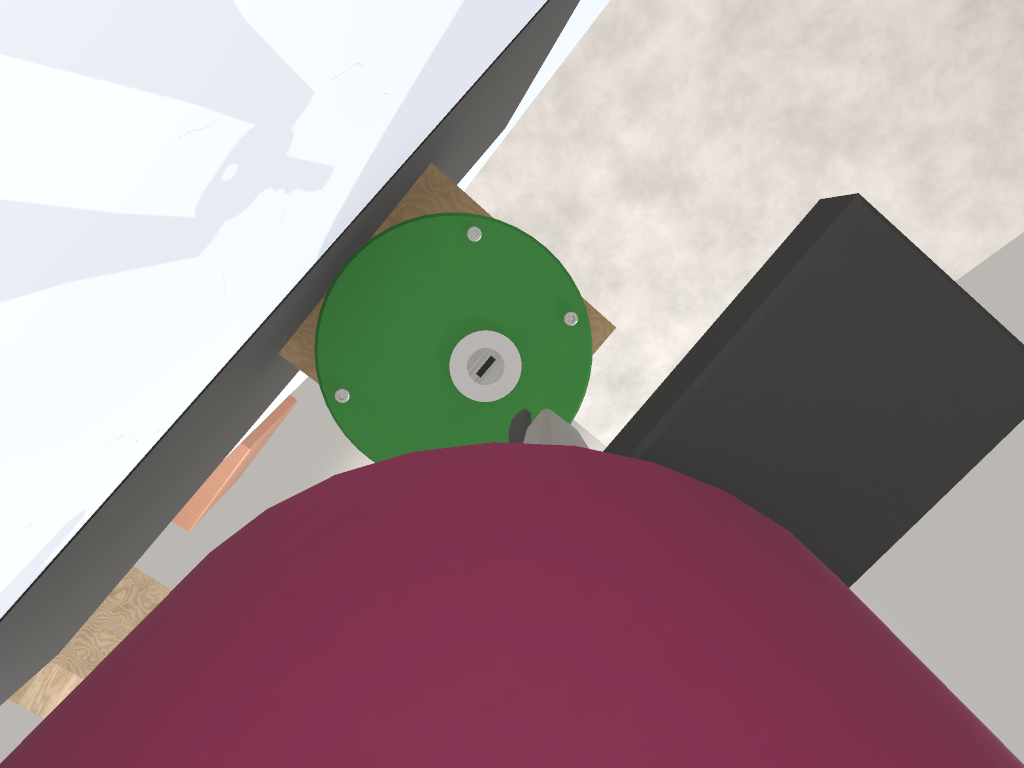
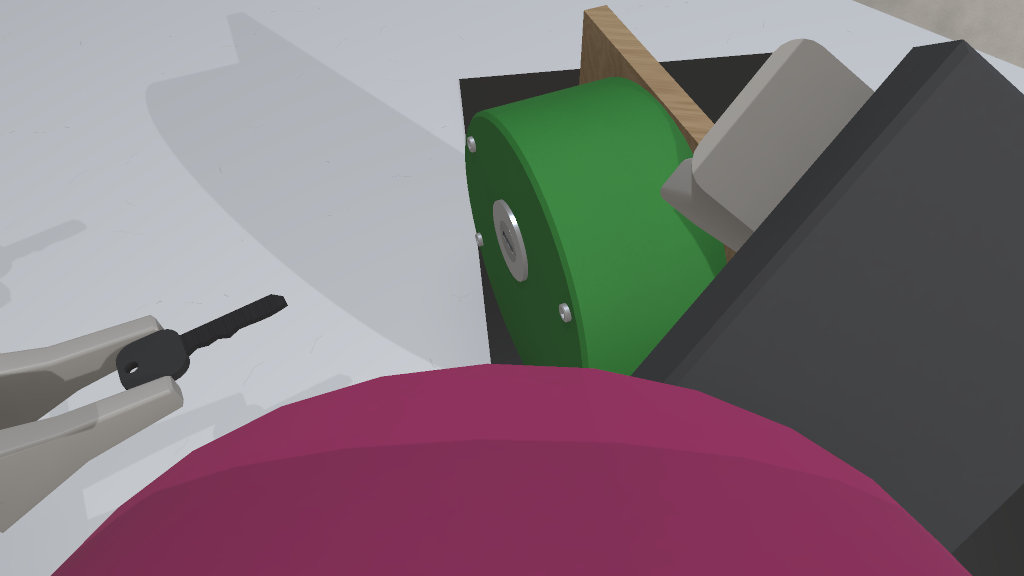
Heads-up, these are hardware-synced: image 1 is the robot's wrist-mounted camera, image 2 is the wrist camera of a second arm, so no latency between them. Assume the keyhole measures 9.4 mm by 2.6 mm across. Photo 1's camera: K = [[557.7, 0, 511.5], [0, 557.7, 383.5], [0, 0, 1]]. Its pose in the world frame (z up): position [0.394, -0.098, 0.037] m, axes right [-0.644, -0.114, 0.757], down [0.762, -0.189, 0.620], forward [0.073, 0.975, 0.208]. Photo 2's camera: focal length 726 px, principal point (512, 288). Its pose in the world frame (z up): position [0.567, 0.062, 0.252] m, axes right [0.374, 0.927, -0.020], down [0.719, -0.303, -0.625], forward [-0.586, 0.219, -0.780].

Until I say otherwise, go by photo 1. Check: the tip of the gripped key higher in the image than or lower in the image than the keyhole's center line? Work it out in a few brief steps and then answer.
Tip at (517, 419), keyhole at (485, 366)
Gap along the axis ≈ 74.3 mm
Pushed straight in, it lands at (493, 372)
Its miss has a component of 6.2 px toward the bottom of the picture
Scale that way ≈ 2.5 px/mm
Offset = 6.2 / 2.5 = 2.5 mm
Final answer: lower
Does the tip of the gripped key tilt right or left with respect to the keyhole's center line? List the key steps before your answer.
Tip at (517, 419)
10 mm back along its center line: (517, 432)
If it were straight, that would be at (522, 428)
The difference has a component of 4.9 px left
At about 4.0 px/mm, that's 4.9 / 4.0 = 1.2 mm
Its tail end leans asin(1.2 / 10) = 7° that way, so its tip points right
Final answer: right
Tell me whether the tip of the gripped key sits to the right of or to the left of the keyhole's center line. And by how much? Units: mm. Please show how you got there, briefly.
Tip at (517, 419), keyhole at (485, 366)
Gap along the axis ≈ 74.3 mm
Pushed straight in, it lands at (493, 372)
Its miss has a component of 7.7 px right
Scale that way ≈ 2.53 px/mm
Offset = 7.7 / 2.53 = 3.0 mm
Final answer: right, 3.0 mm
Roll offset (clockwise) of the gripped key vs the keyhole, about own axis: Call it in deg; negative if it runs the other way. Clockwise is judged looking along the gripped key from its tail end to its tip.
-3
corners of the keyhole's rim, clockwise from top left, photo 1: (490, 355), (495, 359), (480, 377), (475, 373)
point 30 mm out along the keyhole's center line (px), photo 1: (492, 380)
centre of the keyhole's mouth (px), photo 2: (507, 241)
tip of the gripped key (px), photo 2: (285, 300)
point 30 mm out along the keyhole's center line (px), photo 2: (423, 267)
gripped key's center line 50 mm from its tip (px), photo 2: (123, 374)
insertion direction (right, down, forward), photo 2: [0.93, -0.30, 0.22]
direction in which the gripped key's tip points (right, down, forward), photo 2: [0.86, -0.43, 0.28]
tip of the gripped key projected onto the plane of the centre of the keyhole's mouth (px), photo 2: (507, 233)
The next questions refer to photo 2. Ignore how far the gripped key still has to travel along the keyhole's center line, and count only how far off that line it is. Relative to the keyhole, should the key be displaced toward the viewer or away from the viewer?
Away from the viewer
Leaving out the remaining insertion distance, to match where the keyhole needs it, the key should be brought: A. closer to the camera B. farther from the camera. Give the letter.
B
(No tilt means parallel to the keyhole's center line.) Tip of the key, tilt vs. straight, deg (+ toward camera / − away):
-5°
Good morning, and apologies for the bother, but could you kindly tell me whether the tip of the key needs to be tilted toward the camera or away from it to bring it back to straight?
Toward
